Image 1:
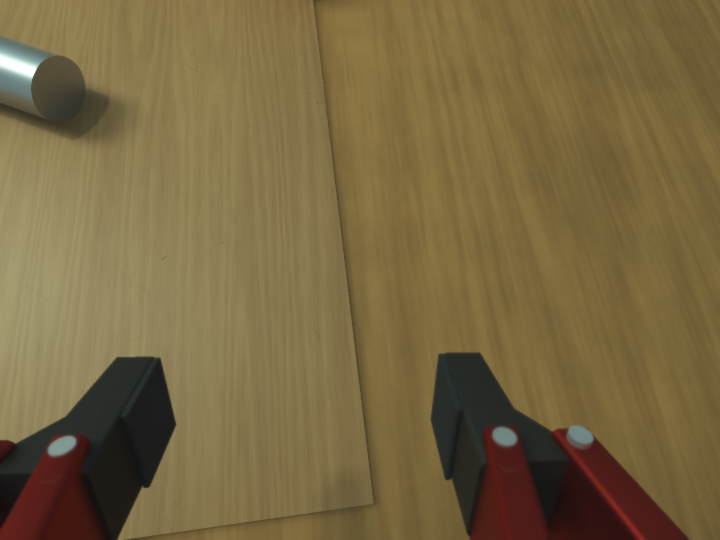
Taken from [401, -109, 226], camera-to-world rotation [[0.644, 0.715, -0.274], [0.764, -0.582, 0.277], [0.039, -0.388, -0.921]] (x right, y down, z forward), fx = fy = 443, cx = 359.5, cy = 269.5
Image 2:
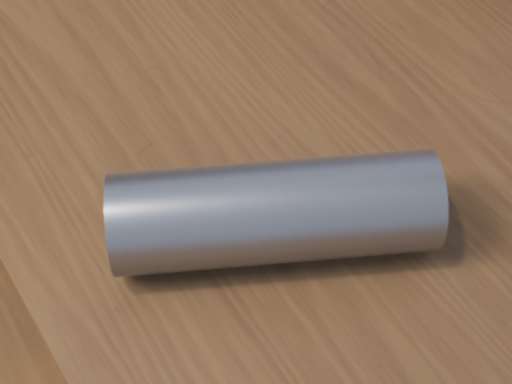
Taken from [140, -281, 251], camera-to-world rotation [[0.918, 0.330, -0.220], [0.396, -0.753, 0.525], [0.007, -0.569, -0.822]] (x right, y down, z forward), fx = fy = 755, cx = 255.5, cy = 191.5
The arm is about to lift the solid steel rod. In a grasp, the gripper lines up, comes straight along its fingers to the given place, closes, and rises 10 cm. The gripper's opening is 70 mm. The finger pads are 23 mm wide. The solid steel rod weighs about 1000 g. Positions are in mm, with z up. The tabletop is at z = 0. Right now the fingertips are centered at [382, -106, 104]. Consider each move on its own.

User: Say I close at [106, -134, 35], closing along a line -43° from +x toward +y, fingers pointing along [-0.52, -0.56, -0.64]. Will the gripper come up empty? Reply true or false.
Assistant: true

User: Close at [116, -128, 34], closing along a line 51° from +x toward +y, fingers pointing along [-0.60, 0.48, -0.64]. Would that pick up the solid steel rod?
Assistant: No.
